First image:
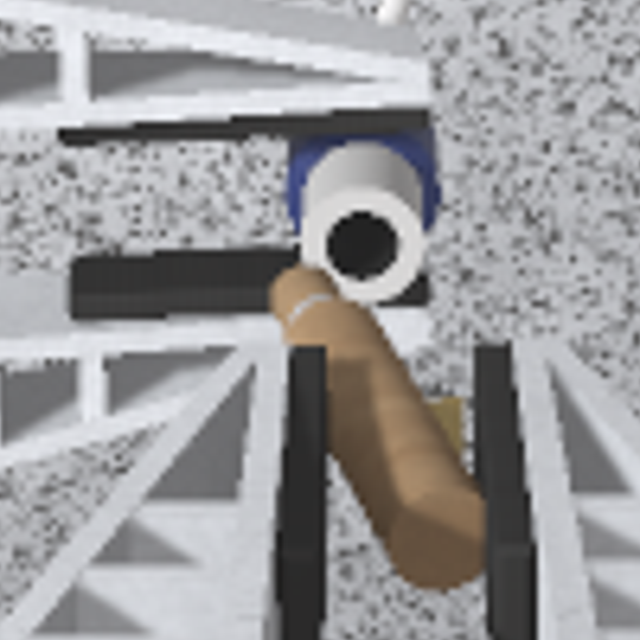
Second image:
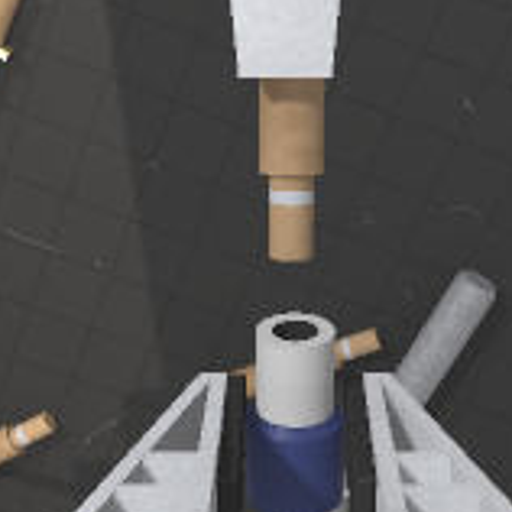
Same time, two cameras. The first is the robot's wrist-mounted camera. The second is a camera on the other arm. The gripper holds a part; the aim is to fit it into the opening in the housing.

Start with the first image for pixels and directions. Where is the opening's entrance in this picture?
(362, 246)

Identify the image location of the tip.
(303, 295)

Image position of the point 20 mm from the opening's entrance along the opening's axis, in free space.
(361, 349)

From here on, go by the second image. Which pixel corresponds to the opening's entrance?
(295, 330)

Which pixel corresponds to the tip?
(291, 257)

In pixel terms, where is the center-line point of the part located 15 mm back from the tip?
(292, 121)

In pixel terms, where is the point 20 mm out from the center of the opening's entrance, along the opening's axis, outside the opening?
(296, 170)

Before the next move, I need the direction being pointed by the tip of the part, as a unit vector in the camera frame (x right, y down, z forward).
[-0.01, 0.97, 0.24]

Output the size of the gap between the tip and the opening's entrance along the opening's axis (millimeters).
11.2 mm

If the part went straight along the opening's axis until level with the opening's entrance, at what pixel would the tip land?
(291, 346)

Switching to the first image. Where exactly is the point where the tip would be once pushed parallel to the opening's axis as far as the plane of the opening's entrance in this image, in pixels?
(306, 240)

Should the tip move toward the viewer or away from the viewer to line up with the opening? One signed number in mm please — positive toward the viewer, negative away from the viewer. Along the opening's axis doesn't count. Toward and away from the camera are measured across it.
-0.3

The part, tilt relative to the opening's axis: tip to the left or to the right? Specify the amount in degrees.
left, 13°

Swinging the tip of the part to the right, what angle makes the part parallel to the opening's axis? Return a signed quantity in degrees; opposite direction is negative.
13

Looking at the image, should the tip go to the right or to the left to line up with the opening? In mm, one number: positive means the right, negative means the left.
4.2

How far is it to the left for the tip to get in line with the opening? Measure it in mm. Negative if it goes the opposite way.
-4.2

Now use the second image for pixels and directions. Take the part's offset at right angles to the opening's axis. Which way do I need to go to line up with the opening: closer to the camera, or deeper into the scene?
Deeper into the scene.
